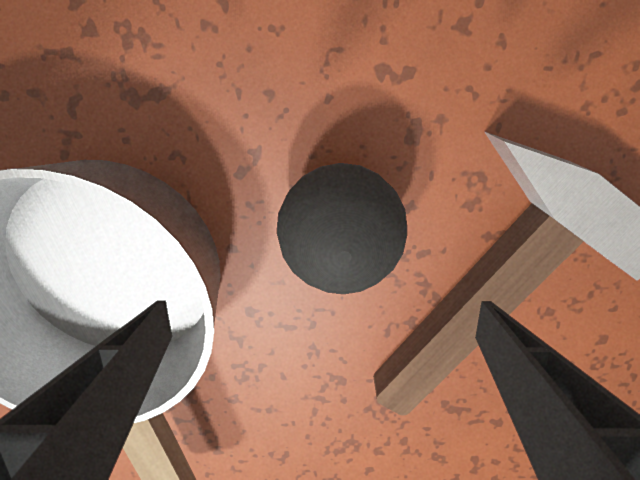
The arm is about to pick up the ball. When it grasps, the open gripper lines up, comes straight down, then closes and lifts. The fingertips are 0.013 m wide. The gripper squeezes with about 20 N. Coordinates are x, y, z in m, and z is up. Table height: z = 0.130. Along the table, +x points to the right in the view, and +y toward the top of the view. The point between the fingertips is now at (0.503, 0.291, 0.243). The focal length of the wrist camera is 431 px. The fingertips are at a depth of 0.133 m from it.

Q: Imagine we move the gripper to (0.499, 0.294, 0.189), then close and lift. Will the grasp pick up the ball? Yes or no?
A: No

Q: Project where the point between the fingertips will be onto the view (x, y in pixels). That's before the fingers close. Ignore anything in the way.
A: (316, 238)

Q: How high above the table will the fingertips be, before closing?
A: 0.059 m

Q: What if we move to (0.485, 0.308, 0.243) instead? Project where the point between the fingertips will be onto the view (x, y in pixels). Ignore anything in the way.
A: (264, 267)
